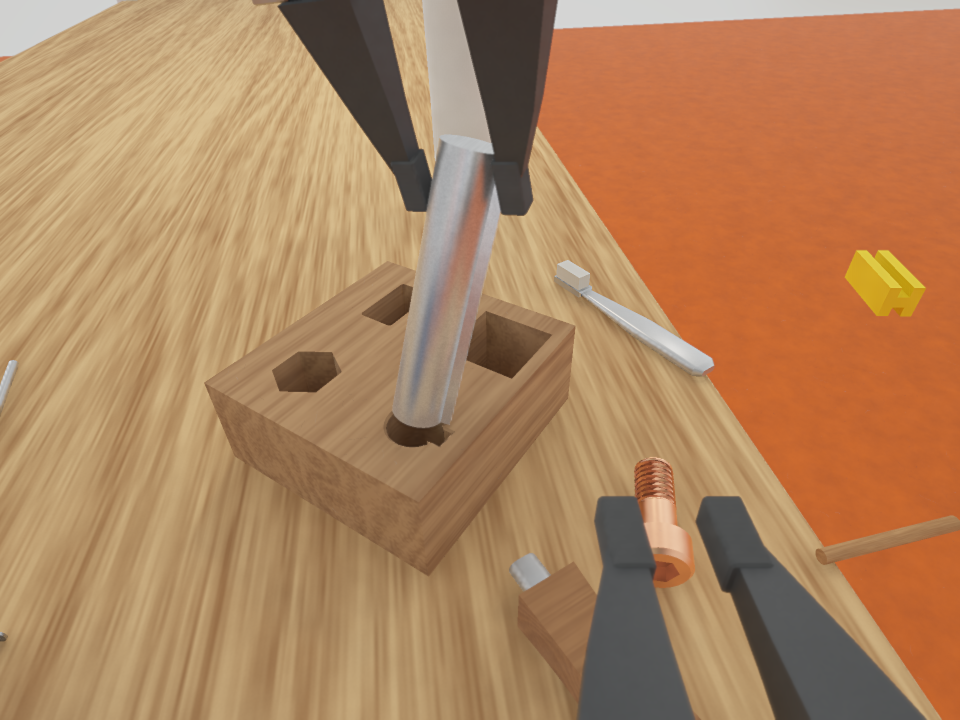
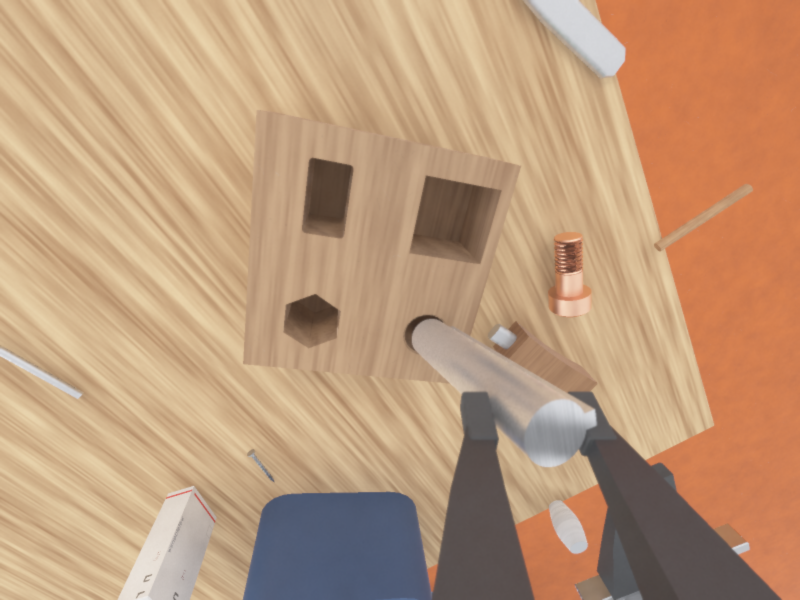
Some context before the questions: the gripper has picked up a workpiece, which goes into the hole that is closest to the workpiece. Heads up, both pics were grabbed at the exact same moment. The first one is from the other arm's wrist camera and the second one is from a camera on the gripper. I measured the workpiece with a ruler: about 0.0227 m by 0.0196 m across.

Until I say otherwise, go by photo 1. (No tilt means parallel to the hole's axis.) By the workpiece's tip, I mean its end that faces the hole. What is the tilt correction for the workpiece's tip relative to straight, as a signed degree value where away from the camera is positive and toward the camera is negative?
+7°
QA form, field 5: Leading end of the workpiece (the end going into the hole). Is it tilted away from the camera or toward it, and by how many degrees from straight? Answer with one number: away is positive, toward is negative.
-7°
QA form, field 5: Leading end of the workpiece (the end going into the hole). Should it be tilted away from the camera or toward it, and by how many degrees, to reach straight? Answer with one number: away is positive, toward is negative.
7°
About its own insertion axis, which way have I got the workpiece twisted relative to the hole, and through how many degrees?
Counterclockwise, through 22 degrees.
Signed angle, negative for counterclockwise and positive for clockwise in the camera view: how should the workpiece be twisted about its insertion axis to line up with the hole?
22°
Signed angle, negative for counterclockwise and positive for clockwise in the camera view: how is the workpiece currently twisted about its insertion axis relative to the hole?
-22°
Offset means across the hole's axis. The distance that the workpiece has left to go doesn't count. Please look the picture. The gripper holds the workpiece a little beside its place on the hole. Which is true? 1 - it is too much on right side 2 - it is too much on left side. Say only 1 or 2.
1
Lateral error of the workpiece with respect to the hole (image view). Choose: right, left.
Right
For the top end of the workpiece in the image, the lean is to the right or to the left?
right
